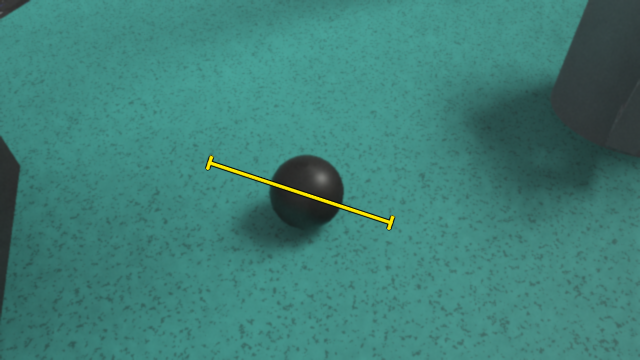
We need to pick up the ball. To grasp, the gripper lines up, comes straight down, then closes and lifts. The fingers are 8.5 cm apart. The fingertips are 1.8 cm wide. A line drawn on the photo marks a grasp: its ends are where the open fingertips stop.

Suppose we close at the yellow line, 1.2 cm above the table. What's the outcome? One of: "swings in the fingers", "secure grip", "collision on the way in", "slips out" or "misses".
secure grip

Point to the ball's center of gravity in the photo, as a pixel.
(306, 192)
